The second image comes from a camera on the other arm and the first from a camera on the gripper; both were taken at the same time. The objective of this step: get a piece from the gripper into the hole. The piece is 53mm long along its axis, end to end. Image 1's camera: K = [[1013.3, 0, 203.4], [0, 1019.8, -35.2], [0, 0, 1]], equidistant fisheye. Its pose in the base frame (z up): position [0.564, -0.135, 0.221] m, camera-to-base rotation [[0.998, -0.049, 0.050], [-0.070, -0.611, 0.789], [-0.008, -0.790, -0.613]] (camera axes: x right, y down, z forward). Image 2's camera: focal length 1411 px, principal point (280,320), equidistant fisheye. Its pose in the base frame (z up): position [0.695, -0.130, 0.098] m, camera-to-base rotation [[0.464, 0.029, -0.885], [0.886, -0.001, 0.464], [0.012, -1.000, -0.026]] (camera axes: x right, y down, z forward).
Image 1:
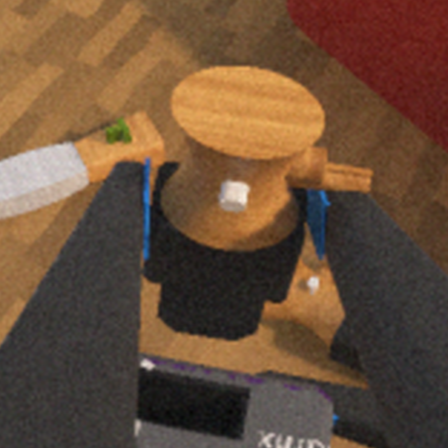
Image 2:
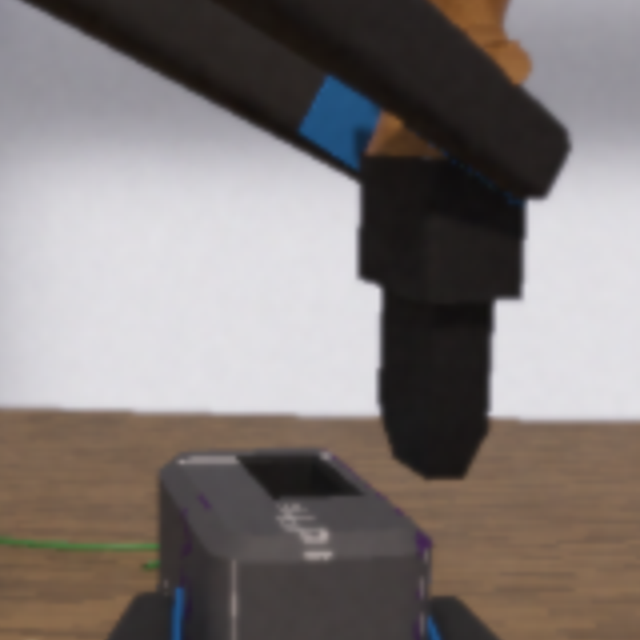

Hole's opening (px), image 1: (187,403)
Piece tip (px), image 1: (205,325)
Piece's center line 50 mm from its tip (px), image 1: (245,125)
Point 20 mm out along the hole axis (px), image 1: (200,342)
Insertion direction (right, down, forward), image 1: [-0.10, 0.77, 0.63]
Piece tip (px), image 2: (428,468)
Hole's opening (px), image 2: (296,474)
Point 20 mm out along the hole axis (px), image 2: (301,284)
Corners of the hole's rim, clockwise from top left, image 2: (241,457), (311,454), (355,493), (278,496)
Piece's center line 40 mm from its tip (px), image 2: (442,93)
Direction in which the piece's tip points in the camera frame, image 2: [-0.03, 0.99, 0.14]
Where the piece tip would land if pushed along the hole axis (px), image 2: (427,470)
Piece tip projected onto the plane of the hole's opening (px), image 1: (205,326)

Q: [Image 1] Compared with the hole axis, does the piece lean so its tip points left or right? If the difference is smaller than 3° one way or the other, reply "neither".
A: neither

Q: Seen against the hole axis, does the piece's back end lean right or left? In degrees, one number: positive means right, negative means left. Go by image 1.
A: 0

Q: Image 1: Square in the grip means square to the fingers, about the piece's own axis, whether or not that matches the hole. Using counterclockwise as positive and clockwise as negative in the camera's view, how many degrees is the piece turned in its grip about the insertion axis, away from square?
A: -9°

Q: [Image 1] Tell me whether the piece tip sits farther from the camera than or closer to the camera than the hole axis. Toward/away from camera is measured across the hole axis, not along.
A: Farther

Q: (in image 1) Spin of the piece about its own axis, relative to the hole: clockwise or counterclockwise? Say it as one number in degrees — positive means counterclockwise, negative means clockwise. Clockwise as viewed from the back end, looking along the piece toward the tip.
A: 2

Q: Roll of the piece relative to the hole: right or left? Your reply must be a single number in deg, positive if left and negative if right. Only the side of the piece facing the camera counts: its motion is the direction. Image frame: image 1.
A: -2
